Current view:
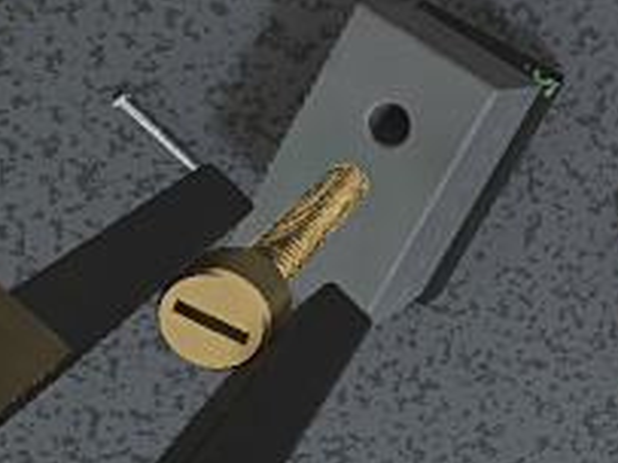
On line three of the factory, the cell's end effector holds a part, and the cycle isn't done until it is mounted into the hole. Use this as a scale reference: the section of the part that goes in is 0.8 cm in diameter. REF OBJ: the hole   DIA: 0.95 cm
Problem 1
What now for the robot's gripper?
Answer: Tilt the part's tail end 14 deg up in the image and 5 deg away from the camera, pivoting on its tip. Move the part 10 mm up in the image. Then push it straight in.
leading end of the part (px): (347,182)
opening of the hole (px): (387,124)
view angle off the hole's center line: 26 deg
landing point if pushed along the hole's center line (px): (399,167)
